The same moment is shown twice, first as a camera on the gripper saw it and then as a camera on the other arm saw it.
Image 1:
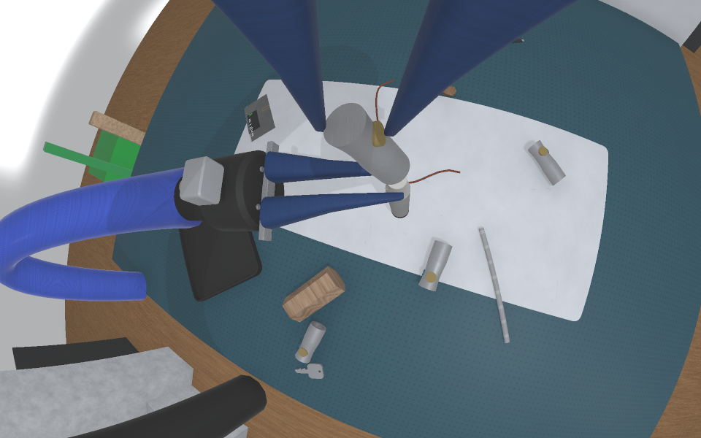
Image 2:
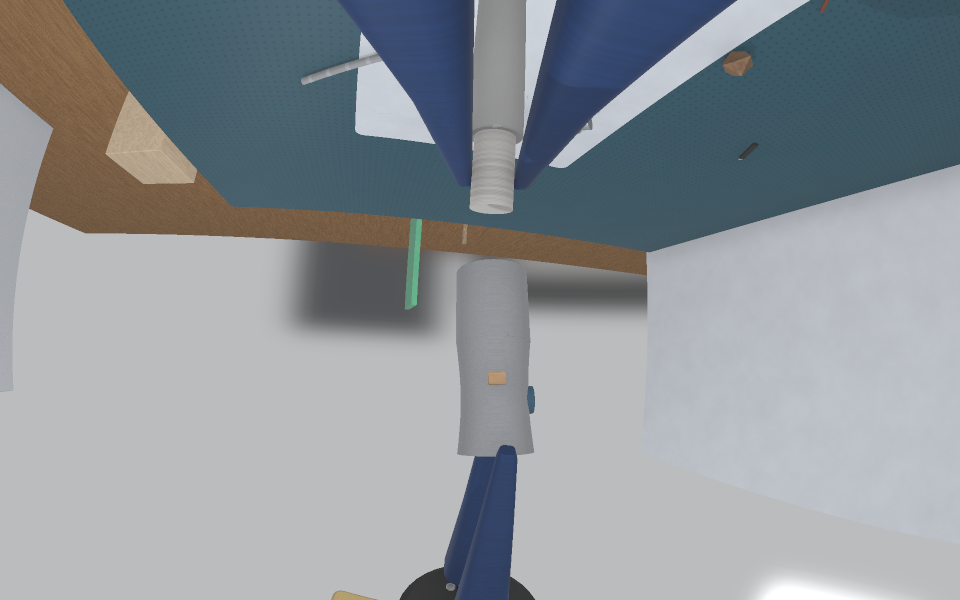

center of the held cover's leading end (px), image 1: [392, 167]
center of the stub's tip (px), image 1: [396, 178]
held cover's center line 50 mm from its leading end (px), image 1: [353, 132]
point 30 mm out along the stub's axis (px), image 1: [395, 165]
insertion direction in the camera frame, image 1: [0.18, 0.12, 0.98]
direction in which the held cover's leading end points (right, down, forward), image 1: [0.50, 0.18, 0.85]
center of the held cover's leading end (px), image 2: [491, 273]
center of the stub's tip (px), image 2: [491, 209]
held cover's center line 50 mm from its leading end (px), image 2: [495, 425]
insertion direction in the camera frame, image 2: [0.06, -1.00, -0.02]
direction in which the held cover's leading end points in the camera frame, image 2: [-0.02, -0.95, 0.31]
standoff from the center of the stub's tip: 22.5 mm
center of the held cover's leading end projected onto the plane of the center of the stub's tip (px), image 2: [495, 208]
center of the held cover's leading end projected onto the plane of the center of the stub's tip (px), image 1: [394, 177]
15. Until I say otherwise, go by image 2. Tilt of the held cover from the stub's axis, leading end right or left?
left
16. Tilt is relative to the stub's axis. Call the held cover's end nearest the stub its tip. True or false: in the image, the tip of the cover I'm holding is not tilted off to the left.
False
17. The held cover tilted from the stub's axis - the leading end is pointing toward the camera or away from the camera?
away
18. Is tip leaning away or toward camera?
away
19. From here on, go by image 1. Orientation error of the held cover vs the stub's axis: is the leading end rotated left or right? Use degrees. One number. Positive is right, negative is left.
+19
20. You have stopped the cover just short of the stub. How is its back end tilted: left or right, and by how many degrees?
Left, 19°
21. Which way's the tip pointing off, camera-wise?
Toward the camera.
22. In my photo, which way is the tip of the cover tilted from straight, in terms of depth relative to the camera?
Toward the camera
